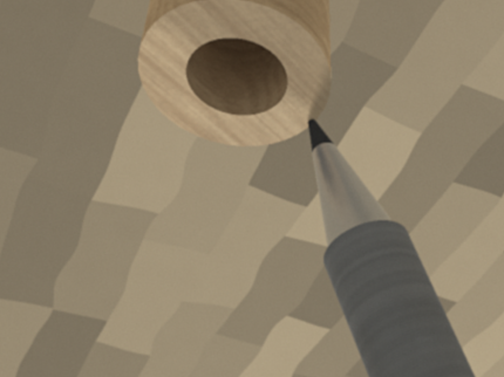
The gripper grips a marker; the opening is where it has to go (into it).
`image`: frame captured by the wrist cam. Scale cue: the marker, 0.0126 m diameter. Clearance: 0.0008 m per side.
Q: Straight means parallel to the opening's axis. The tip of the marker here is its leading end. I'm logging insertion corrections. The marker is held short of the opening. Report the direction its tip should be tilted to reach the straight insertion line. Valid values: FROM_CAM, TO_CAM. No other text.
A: FROM_CAM
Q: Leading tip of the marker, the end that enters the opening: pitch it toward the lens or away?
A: Away
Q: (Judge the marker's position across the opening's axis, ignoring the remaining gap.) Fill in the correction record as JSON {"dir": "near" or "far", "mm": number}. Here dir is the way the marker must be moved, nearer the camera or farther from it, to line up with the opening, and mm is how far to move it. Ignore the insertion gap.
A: {"dir": "near", "mm": 6.8}
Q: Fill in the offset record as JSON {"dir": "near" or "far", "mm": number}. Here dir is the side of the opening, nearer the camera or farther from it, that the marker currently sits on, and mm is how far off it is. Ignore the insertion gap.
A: {"dir": "far", "mm": 6.8}
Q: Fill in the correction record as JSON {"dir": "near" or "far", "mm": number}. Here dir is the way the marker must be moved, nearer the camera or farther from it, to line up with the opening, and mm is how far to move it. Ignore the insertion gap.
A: {"dir": "near", "mm": 6.8}
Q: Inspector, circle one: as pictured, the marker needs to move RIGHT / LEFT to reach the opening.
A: Left
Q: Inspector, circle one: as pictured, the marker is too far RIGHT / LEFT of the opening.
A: Right
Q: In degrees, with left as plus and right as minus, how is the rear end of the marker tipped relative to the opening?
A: -17°
